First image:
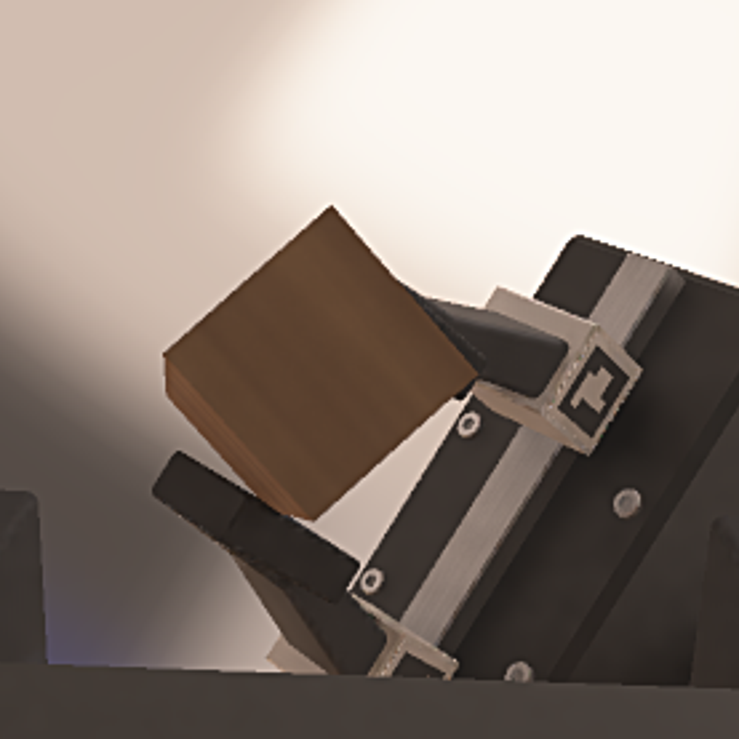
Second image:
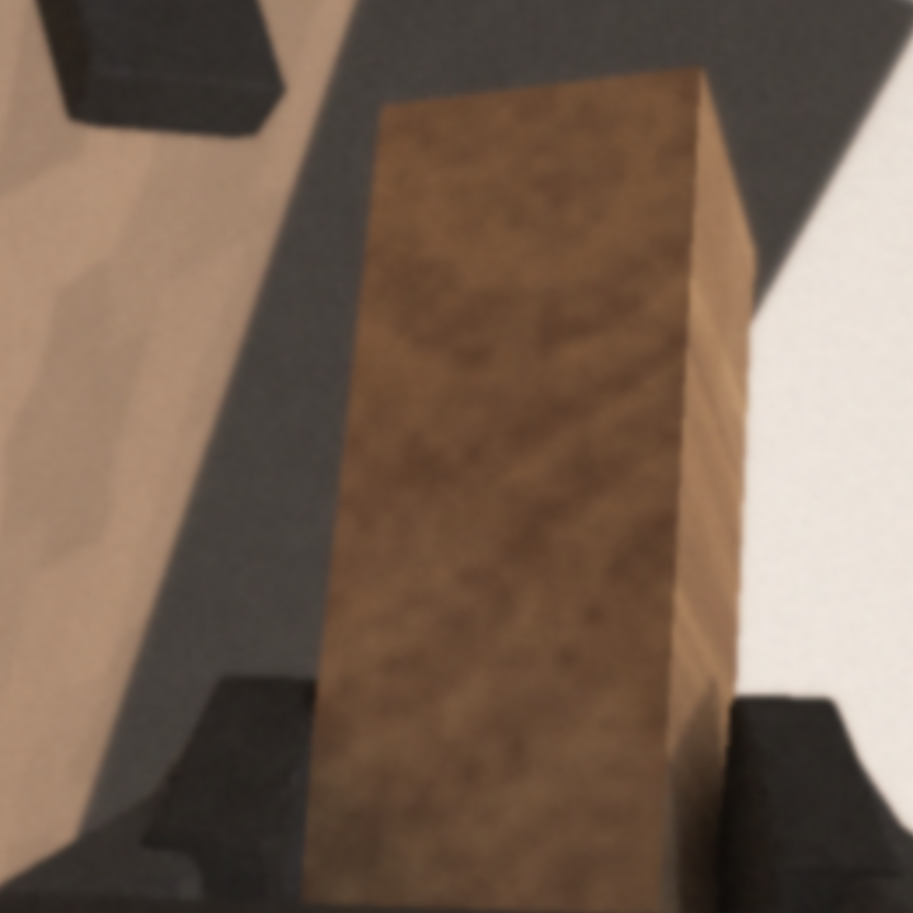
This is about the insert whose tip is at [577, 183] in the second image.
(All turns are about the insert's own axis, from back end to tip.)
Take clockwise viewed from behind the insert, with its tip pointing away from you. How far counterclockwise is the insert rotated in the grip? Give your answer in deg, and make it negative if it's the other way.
16

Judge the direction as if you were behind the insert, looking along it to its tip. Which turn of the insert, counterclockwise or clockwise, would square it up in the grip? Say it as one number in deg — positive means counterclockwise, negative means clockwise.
-16
